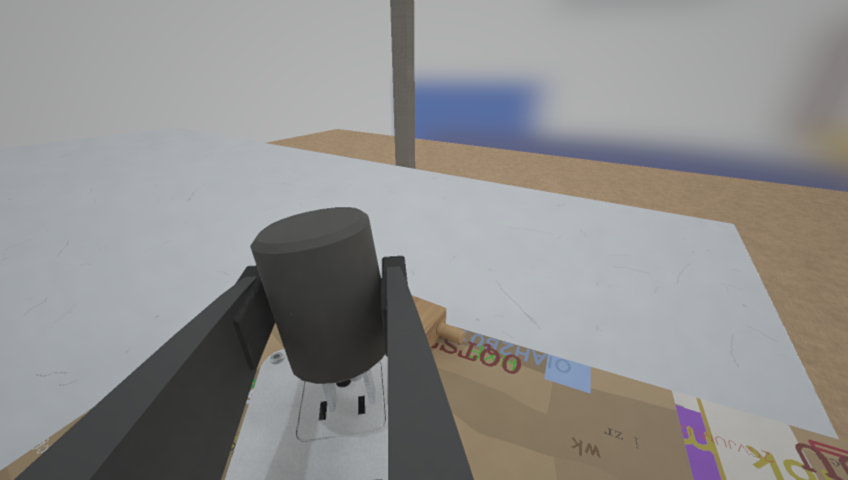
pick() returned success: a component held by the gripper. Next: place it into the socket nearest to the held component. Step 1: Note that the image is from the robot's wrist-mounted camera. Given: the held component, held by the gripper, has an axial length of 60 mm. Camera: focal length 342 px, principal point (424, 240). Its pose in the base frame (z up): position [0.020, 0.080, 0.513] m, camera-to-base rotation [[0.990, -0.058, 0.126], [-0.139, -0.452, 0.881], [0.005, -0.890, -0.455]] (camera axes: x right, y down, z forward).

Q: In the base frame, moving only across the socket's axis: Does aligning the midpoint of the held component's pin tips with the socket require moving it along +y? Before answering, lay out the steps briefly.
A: Move right ≈ -4.2 mm, along [0.99, 0.16, 0.00]
Move farther from the camera ≈ 3.2 mm, along [-0.16, 0.99, 0.00]
y: -4.2 × 0.16 + 3.2 × 0.99 = 2.5 mm
So: Yes

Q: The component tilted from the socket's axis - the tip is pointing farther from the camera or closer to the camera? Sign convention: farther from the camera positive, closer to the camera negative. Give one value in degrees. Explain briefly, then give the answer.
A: Tip at (355, 389)
50 mm back along its center line: (320, 255)
If it were straight, that would be at (339, 263)
The difference has a component of 13.4 px farther from the camera
At about 1.73 px/mm, that's 13.4 / 1.73 = 7.7 mm
Its tail end leans asin(7.7 / 50) = 9° that way, so its tip points closer to the camera
So: -9

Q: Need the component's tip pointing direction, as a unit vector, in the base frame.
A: [0.12, -0.14, -0.98]

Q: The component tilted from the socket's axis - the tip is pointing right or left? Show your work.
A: Tip at (355, 389)
50 mm back along its center line: (320, 255)
If it were straight, that would be at (339, 263)
The difference has a component of 18.2 px left
At about 3.69 px/mm, that's 18.2 / 3.69 = 4.9 mm
Its tail end leans asin(4.9 / 50) = 6° that way, so its tip points right
So: Right

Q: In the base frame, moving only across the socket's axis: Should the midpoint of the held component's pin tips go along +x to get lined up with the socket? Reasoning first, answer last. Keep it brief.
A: Move right ≈ -4.2 mm, along [0.99, 0.16, 0.00]
Move farther from the camera ≈ 3.2 mm, along [-0.16, 0.99, 0.00]
x: -4.2 × 0.99 + 3.2 × -0.16 = -4.7 mm
So: No

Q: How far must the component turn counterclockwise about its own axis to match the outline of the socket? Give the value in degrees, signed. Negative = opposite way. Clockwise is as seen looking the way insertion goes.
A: 4

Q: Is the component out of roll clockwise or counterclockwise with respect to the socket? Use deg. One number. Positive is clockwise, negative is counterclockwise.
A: 4

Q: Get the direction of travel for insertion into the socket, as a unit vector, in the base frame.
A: [0.00, 0.00, -1.00]

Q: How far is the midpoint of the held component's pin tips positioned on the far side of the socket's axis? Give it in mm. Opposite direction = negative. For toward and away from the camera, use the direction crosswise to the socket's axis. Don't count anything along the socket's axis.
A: -3.2

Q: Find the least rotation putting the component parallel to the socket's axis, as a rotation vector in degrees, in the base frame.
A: [8, 7, 0]

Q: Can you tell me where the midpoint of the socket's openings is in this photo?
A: (343, 394)

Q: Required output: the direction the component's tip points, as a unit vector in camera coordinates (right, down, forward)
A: [0.13, 0.93, 0.34]

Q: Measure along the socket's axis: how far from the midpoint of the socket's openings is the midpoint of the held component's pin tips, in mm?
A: 4.8 mm

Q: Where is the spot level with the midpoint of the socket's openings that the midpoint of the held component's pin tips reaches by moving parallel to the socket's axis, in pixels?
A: (356, 399)
